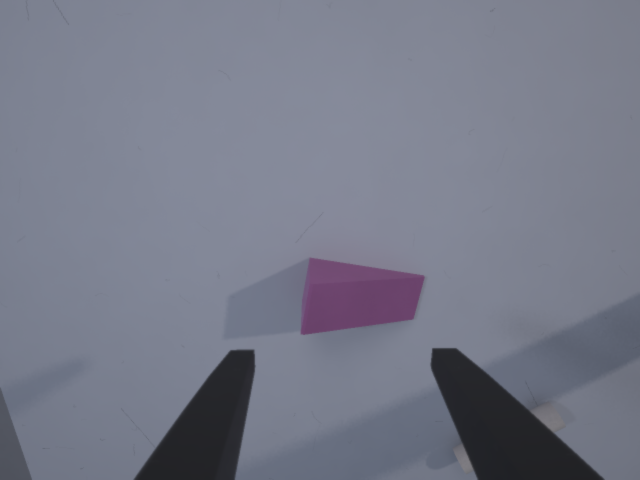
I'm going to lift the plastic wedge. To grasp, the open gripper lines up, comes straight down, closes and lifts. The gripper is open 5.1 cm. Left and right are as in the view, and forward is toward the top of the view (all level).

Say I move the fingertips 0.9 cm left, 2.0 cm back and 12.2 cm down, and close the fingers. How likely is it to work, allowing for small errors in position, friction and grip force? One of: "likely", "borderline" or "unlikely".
unlikely

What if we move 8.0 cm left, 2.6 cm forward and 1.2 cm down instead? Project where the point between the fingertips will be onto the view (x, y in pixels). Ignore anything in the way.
(71, 262)

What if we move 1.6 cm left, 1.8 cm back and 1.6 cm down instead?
(290, 377)

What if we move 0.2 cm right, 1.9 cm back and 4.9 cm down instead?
(338, 331)

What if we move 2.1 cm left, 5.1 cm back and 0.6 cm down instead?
(278, 479)

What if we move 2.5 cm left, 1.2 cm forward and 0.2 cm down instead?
(255, 319)

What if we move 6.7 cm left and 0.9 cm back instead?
(111, 387)

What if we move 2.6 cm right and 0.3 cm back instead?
(431, 363)

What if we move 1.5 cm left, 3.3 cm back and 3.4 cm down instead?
(297, 383)
